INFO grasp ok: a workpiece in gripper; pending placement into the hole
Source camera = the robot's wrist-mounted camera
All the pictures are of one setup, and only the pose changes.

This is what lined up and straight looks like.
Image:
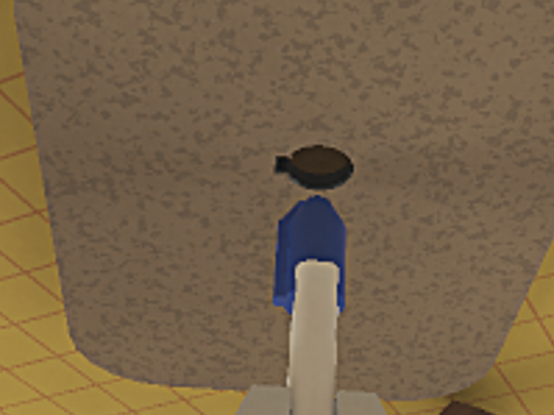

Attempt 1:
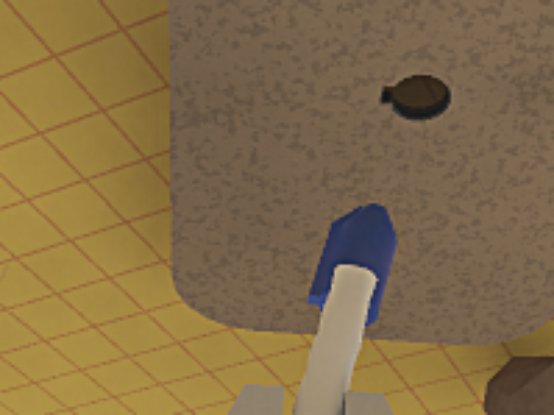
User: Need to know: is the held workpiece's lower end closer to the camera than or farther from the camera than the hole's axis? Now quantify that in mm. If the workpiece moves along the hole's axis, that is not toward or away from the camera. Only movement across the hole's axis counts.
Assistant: 4.1 mm closer

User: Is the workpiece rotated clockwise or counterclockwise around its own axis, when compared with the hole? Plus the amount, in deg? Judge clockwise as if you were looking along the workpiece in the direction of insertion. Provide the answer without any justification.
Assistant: 1° counterclockwise

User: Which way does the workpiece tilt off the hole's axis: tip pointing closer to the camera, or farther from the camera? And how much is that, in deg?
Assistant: 1° closer

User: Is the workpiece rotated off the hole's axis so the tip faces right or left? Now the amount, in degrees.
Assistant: 14° right

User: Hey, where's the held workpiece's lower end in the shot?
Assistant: [376, 212]

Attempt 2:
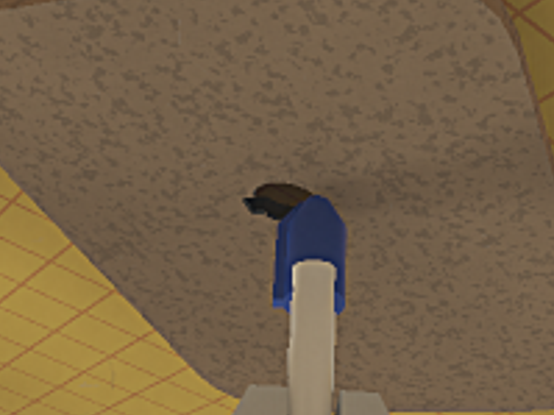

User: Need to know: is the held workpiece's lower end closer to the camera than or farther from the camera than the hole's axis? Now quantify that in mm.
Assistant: 2.4 mm closer

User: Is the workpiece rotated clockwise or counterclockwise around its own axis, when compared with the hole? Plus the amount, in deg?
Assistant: 19° clockwise

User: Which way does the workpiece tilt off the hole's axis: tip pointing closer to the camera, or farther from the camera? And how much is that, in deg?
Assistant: 5° farther

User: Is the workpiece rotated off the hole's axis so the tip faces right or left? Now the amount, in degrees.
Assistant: 8° left

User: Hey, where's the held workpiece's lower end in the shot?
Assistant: [317, 203]

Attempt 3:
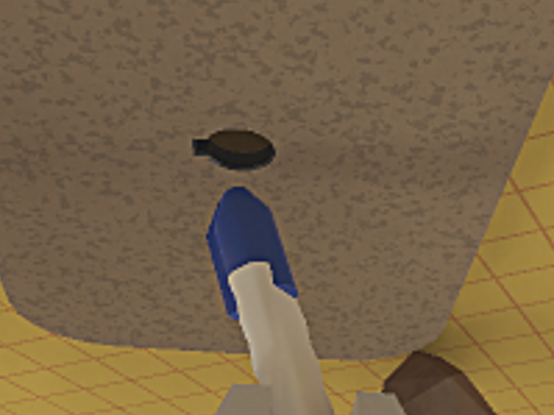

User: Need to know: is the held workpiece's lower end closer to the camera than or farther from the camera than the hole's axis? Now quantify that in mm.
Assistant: 1.7 mm farther

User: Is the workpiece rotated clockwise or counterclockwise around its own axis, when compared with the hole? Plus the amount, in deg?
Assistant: 30° counterclockwise

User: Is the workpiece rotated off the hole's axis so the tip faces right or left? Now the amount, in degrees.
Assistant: 18° left

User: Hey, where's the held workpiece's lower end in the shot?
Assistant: [235, 193]

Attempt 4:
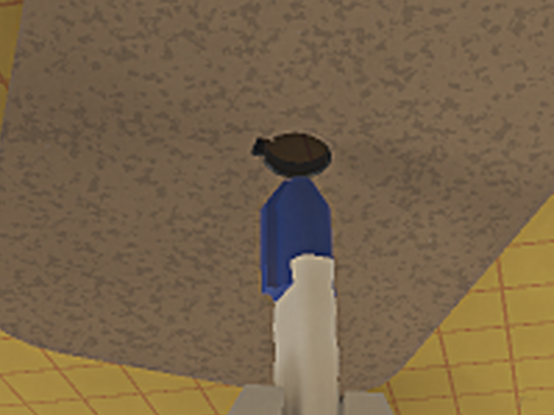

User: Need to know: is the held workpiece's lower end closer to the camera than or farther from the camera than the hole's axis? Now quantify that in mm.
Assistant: 2.9 mm closer

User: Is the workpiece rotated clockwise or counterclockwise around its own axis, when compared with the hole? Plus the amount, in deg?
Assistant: 2° clockwise

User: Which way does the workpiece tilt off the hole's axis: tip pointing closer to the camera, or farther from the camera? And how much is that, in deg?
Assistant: 8° closer

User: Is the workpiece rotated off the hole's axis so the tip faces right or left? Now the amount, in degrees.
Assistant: 4° left

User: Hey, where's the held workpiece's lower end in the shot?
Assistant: [300, 183]

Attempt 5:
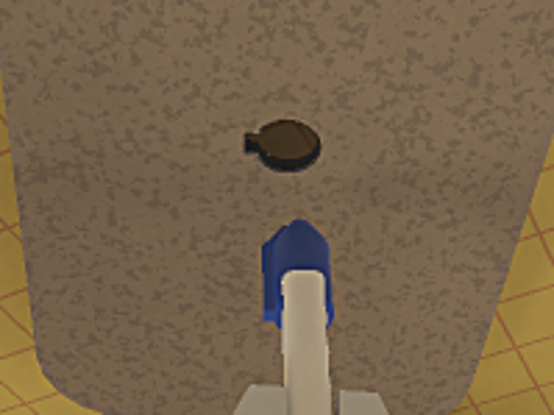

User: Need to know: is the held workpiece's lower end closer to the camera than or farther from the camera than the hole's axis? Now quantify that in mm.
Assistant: 7.2 mm farther

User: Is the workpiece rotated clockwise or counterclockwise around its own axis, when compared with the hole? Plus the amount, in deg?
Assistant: 5° counterclockwise

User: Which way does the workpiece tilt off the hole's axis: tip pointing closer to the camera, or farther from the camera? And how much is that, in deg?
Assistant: 0°

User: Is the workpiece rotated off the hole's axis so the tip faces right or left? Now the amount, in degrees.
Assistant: 3° left

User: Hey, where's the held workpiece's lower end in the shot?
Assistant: [299, 228]

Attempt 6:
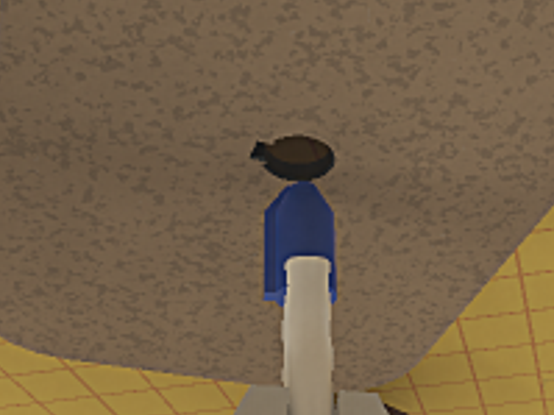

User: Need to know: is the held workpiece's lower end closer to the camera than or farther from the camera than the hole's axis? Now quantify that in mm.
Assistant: 3.9 mm farther

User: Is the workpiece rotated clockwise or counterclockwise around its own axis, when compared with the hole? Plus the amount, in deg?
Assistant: 12° counterclockwise

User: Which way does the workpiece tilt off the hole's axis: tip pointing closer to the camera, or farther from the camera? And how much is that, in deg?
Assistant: 4° closer

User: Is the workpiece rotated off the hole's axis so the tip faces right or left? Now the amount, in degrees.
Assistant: 2° left

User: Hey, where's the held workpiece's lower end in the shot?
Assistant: [303, 188]

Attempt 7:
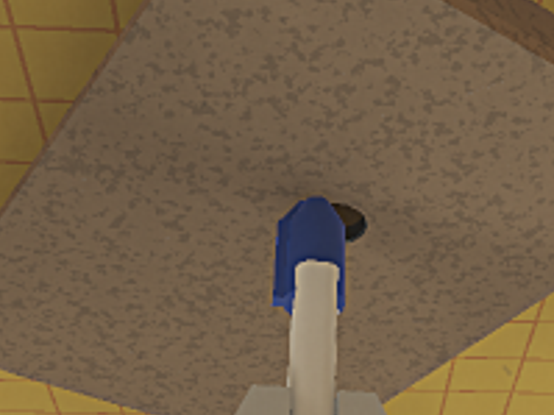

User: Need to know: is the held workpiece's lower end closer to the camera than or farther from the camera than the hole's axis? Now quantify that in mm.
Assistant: 4.9 mm closer

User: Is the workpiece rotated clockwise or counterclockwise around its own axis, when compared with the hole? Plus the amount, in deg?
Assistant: 27° counterclockwise

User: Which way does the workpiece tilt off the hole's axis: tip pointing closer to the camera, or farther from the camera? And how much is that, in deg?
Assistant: 0°

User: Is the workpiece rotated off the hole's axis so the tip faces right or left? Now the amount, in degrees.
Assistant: 0°

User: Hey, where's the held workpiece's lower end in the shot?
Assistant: [317, 204]
